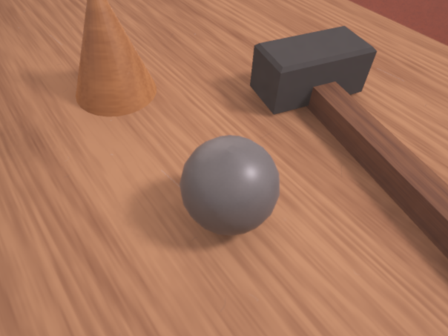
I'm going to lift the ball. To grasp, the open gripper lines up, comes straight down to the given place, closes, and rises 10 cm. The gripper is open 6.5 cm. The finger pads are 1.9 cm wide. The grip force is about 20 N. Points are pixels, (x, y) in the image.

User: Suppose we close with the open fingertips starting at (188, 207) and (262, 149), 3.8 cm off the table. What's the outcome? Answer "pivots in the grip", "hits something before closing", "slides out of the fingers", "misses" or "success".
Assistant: success
